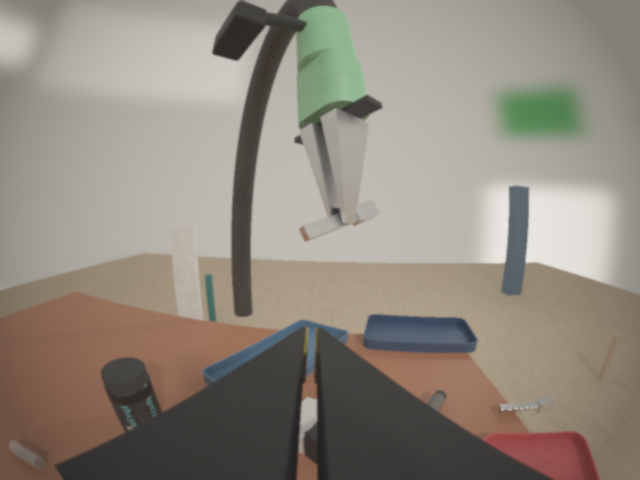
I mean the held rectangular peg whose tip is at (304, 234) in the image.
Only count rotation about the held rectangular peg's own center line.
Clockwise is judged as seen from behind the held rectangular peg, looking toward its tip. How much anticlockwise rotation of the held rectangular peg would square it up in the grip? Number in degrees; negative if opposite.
16.0
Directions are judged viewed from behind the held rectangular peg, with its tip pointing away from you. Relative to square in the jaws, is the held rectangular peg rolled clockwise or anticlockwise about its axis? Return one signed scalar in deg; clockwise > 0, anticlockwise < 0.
16.0
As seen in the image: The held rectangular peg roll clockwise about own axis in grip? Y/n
No
